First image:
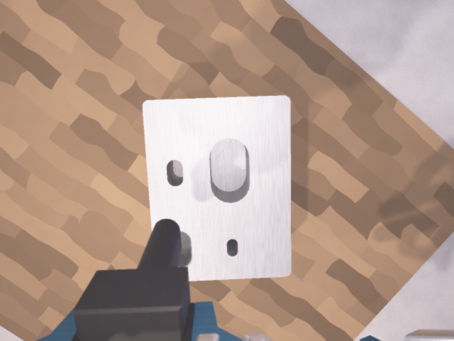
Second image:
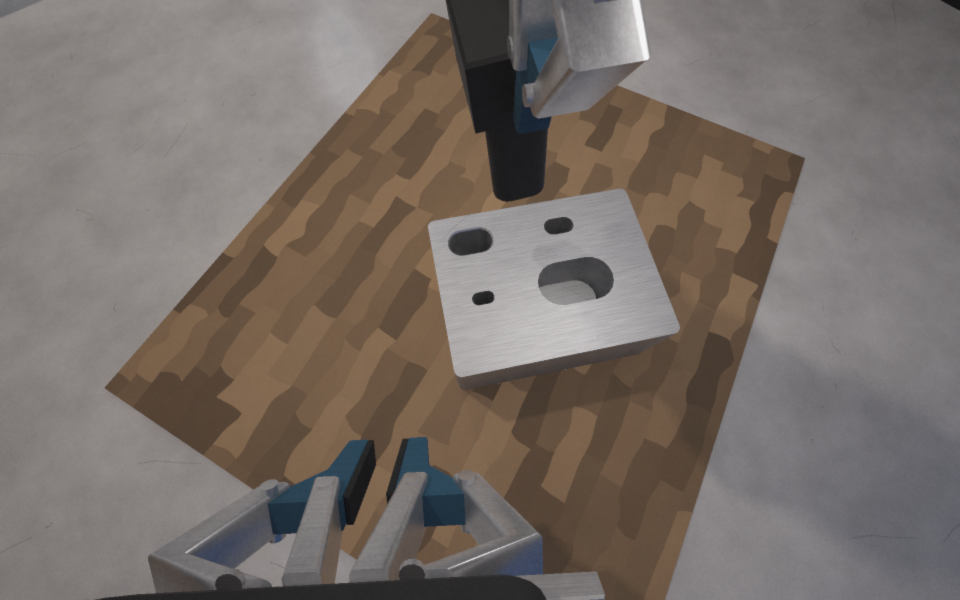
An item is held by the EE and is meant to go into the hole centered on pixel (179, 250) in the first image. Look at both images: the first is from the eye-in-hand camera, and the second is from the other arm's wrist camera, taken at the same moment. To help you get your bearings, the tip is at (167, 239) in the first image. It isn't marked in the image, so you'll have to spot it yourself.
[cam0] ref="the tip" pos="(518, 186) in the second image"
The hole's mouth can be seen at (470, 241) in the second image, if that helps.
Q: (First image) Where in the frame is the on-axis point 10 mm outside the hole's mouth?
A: (178, 256)
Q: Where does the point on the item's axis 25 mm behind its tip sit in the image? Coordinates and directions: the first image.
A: (160, 264)
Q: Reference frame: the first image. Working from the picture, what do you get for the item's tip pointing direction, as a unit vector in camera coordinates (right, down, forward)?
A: [-0.02, -0.29, 0.96]
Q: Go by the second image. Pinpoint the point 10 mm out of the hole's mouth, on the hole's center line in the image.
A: (470, 232)
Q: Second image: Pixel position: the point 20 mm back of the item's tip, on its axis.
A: (517, 157)
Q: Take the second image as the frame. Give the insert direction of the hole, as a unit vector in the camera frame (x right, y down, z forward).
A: [0.00, 0.35, 0.94]
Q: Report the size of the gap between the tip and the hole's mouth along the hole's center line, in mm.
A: 43.2
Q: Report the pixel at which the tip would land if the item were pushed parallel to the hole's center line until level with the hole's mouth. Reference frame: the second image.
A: (511, 233)
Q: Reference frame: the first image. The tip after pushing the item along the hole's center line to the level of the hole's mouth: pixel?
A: (176, 215)
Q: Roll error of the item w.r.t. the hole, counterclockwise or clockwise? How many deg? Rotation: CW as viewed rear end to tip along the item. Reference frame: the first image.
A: 0°
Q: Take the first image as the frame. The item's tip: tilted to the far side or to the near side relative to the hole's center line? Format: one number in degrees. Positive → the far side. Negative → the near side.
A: -7
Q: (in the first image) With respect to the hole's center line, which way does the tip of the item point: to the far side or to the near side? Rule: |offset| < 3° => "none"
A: near side
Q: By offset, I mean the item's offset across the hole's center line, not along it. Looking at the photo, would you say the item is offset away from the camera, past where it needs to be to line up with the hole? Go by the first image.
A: No
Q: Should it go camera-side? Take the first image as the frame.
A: No.
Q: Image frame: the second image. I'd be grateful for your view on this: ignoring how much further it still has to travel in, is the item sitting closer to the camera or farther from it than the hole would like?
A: farther
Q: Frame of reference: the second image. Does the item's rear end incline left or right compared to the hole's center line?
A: left
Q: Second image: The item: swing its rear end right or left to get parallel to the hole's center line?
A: right
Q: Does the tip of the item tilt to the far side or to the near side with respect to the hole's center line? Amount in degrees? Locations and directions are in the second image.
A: 1° to the far side
